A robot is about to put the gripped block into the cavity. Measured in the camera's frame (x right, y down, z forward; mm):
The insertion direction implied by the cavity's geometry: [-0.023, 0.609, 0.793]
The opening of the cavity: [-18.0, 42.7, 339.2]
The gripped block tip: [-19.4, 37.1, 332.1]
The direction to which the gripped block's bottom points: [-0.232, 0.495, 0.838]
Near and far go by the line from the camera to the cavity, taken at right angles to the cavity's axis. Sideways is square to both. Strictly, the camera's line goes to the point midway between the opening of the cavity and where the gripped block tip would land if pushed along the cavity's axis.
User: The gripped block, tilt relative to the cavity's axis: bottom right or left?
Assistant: left
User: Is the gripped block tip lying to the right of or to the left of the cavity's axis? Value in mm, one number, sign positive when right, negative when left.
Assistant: -2
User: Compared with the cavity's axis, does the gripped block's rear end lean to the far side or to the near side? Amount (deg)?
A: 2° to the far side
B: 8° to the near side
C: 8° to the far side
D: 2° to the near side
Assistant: B
